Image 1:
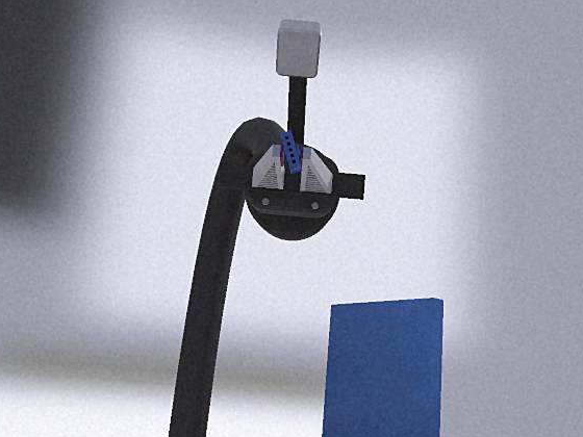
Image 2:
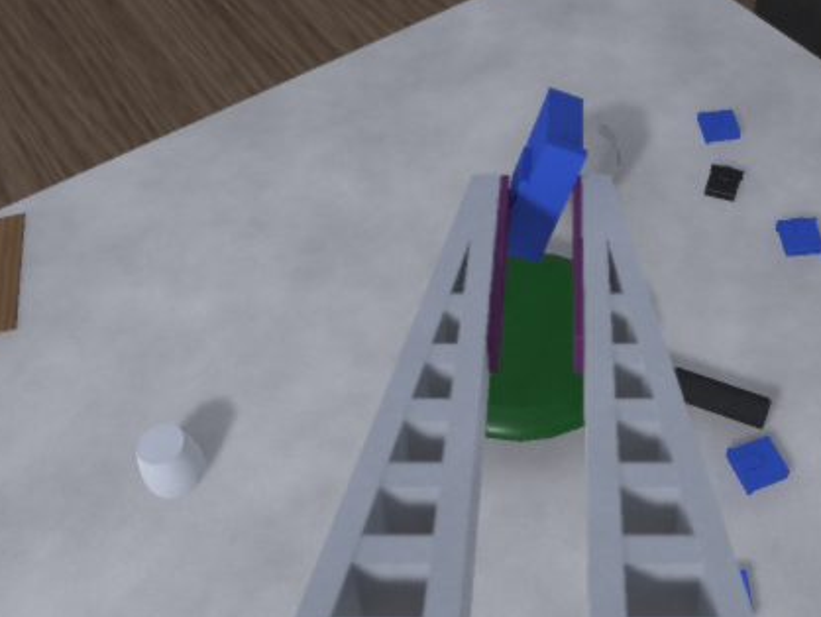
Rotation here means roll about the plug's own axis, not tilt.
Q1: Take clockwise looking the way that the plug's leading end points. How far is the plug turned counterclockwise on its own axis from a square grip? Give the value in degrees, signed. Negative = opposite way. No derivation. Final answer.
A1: -21
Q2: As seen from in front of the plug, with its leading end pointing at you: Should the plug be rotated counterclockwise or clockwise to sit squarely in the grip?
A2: Clockwise
